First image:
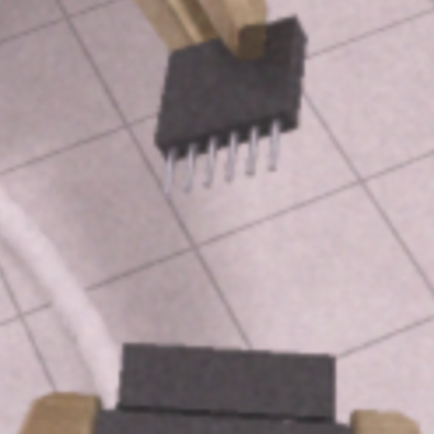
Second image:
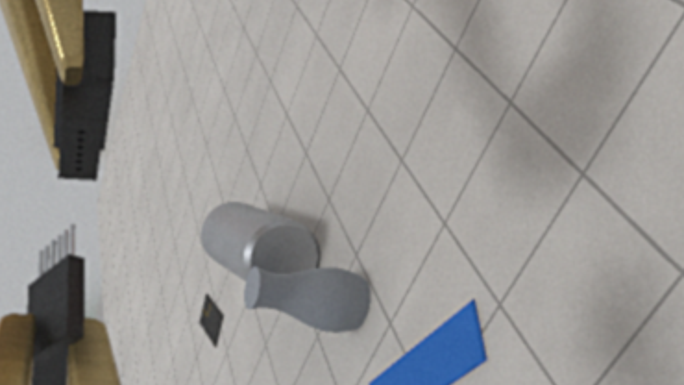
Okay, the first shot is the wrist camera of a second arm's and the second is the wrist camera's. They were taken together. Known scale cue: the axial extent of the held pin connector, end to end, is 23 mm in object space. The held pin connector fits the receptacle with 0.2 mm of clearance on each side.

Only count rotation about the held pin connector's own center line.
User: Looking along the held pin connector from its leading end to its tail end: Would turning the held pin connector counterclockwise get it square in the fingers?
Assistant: no
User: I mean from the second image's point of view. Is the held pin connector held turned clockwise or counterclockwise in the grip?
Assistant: clockwise
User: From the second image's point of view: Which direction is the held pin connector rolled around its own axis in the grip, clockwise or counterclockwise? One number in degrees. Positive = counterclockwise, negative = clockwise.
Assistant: -26.8
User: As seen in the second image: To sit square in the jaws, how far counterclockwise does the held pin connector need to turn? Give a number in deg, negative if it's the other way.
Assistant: 26.8
